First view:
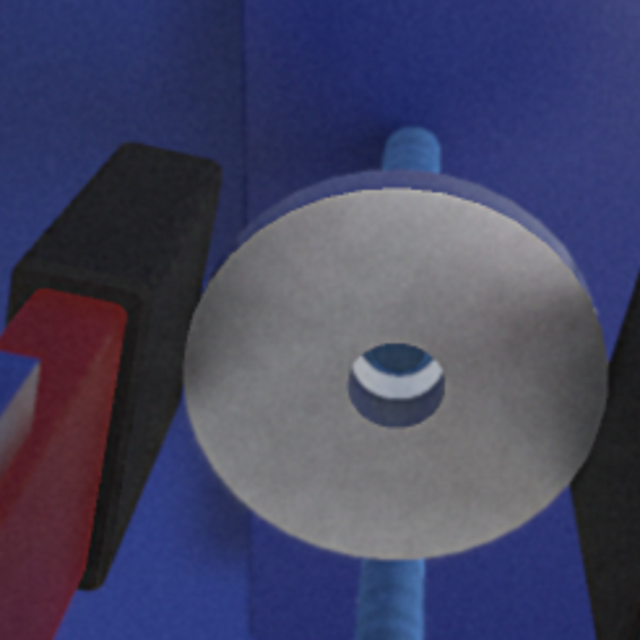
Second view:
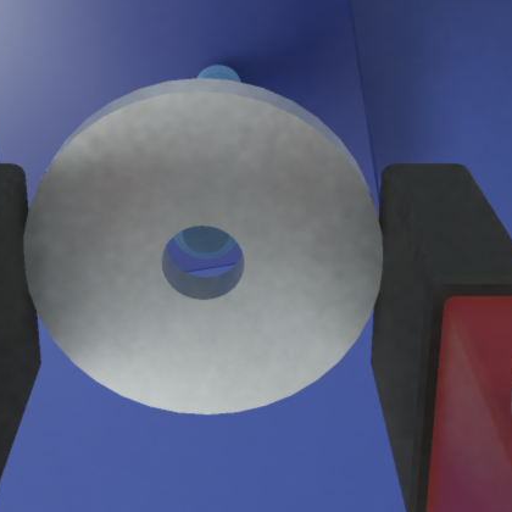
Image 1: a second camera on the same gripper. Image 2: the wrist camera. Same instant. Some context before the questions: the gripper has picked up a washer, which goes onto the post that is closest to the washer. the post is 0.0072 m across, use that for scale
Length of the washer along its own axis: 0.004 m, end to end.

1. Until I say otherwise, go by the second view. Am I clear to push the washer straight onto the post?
Yes. It's lined up and straight, so guide it straight on.
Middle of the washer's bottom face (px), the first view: (398, 358)
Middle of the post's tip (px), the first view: (398, 347)
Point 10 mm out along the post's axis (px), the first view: (394, 412)
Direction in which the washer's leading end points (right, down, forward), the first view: [-0.01, -0.34, 0.94]
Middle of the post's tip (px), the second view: (205, 232)
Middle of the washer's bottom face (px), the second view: (205, 242)
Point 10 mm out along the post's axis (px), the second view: (201, 281)
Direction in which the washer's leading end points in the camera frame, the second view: [0.01, -0.33, 0.94]
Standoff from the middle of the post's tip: 1.9 mm
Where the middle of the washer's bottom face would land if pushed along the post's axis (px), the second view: (205, 233)
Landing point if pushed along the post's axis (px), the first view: (398, 346)

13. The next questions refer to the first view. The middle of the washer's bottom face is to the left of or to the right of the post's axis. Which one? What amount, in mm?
0.0 mm
